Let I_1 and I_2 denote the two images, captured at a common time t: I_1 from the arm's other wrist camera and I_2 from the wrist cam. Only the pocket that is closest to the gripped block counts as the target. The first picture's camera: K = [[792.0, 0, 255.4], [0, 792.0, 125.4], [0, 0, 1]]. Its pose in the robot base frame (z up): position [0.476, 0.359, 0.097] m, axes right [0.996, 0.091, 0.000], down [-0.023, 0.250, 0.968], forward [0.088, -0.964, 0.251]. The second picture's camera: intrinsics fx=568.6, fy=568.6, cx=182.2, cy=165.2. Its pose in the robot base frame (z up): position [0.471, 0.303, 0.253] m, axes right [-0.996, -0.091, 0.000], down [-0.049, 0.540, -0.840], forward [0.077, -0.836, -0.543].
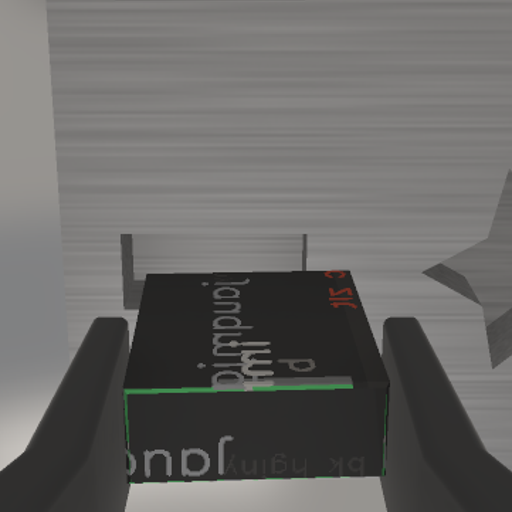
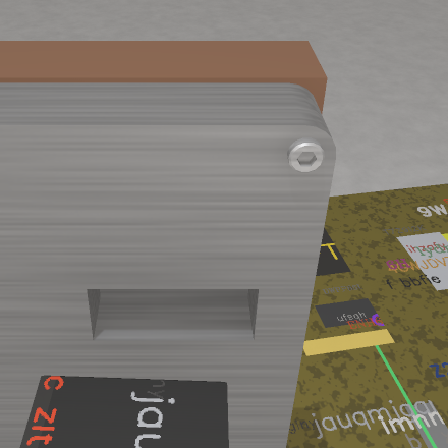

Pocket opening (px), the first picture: (214, 272)
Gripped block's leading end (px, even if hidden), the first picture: (248, 309)
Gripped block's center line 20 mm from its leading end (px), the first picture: (253, 376)
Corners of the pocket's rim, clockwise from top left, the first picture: (120, 234), (307, 234), (305, 310), (123, 310)
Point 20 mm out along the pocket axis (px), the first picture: (208, 324)
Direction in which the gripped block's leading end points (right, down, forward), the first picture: [-0.04, -0.25, 0.97]
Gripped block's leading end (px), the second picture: (135, 400)
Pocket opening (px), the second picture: (173, 315)
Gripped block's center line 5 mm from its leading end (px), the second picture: (132, 425)
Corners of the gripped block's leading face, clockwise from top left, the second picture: (45, 375), (223, 381), (221, 424), (53, 418)
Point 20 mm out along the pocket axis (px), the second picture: (171, 400)
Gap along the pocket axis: 18.6 mm
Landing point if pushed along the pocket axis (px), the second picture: (141, 322)
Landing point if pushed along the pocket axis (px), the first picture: (249, 262)
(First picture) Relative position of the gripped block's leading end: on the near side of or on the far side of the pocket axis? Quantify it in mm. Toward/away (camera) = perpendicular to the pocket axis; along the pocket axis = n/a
2.6 mm to the near side
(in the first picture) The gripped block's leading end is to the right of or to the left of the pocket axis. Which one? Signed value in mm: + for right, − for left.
6.5
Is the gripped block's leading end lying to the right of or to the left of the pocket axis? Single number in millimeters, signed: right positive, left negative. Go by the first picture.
6.5
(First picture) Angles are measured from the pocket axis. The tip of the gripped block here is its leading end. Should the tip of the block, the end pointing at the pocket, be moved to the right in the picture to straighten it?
Yes
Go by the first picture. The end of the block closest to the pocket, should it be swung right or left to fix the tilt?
It should be swung right.
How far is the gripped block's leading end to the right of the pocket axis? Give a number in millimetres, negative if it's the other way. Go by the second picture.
-6.6
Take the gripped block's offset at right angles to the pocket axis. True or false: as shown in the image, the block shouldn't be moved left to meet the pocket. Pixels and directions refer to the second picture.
True
